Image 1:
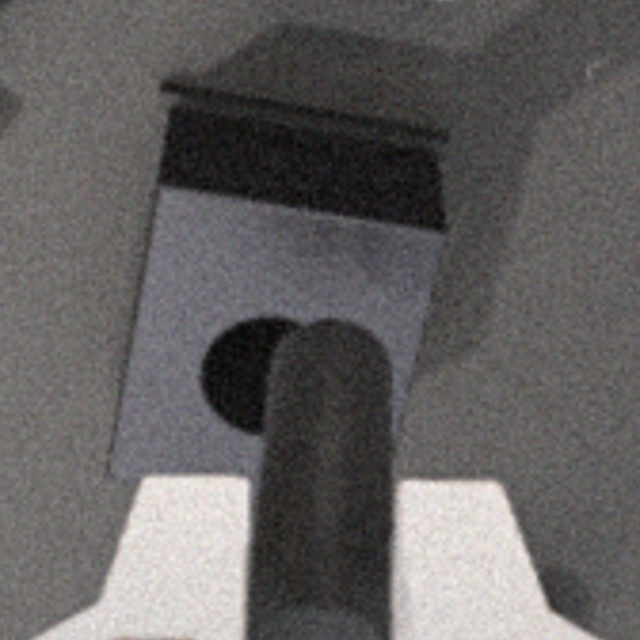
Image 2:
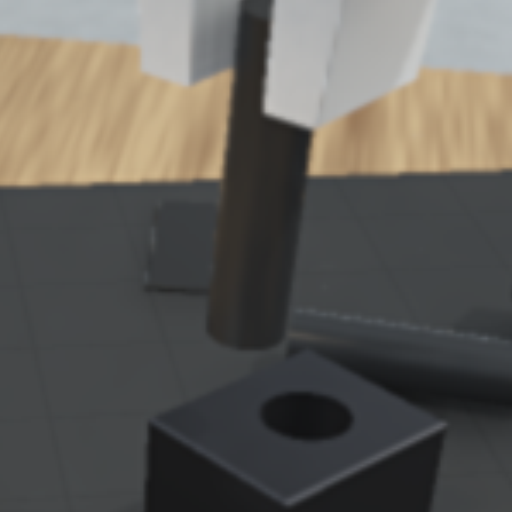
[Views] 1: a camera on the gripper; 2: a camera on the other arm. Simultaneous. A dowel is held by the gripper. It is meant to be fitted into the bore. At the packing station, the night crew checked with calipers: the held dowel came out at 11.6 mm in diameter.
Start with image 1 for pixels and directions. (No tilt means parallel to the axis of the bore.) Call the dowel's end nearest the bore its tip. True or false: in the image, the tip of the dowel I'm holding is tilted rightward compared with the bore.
True
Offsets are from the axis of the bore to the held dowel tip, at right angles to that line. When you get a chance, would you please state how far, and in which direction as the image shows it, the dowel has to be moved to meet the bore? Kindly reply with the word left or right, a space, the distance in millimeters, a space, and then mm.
left 6.1 mm
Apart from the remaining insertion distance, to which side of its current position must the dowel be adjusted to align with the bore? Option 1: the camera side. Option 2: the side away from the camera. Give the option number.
2
